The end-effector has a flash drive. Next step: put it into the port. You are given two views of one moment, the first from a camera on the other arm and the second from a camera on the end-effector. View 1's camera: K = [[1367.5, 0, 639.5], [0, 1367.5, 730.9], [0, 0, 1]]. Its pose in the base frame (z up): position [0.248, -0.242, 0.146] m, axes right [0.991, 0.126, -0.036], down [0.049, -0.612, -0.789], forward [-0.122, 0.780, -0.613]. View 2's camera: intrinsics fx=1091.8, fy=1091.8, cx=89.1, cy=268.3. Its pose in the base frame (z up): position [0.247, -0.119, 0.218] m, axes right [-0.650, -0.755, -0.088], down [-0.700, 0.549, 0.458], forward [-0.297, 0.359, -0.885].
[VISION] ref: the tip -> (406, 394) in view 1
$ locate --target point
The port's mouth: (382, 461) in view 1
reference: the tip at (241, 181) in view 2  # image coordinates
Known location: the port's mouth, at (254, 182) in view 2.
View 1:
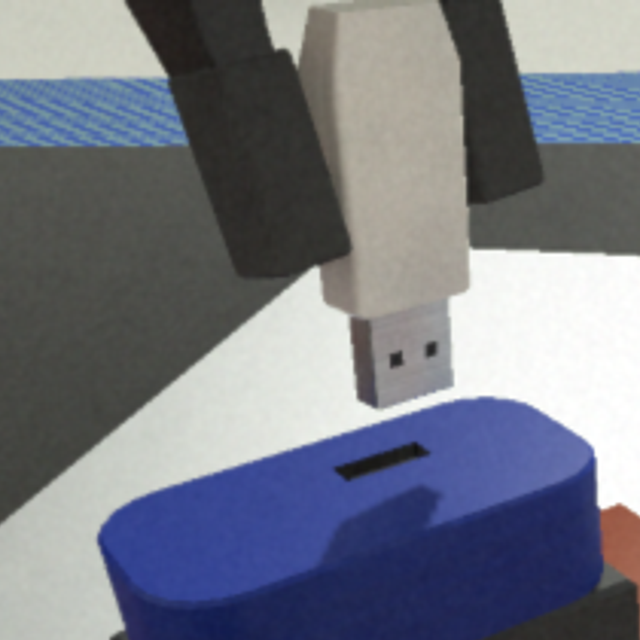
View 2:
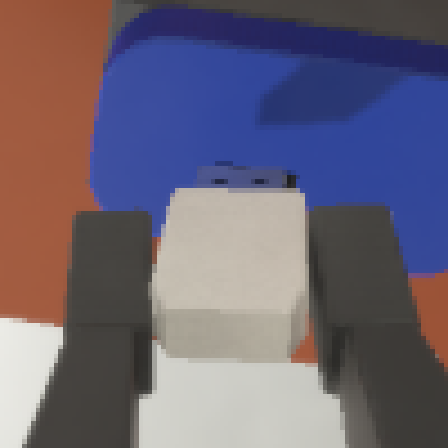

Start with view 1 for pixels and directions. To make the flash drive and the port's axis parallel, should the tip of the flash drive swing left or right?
Right
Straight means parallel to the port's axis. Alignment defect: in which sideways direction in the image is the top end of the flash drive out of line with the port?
Right
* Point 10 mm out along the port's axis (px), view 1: (370, 388)
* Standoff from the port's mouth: 0.0098 m
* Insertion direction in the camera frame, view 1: [0.04, 0.79, 0.61]
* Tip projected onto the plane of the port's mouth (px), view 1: (417, 465)
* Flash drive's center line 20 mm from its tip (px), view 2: (235, 241)
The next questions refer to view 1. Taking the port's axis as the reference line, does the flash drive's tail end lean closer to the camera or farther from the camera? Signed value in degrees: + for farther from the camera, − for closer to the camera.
1.6
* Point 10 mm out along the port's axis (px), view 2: (257, 210)
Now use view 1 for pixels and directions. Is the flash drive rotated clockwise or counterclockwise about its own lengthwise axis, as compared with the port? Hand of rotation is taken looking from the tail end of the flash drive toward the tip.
Counterclockwise
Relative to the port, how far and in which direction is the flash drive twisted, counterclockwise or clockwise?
It's twisted 9.8° counterclockwise.
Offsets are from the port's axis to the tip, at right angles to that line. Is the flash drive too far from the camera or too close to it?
Too close to the camera, by 2.4 mm.
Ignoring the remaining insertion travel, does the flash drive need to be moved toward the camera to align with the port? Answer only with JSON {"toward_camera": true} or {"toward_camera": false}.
{"toward_camera": false}
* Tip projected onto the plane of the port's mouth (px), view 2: (238, 155)
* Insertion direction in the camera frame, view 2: [0.09, -0.46, 0.88]
